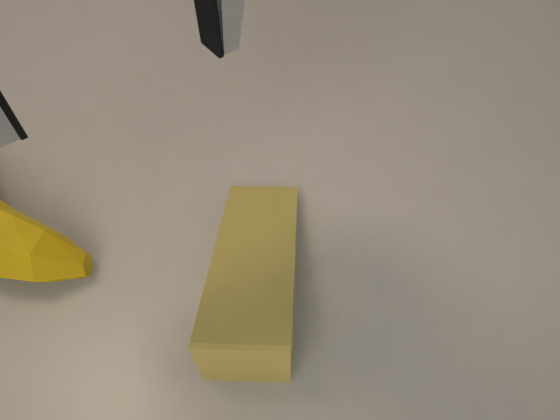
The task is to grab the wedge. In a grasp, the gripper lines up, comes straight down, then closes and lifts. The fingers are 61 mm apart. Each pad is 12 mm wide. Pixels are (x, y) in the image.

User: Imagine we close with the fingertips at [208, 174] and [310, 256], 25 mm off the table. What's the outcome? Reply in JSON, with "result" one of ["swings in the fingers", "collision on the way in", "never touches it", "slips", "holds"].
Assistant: {"result": "never touches it"}
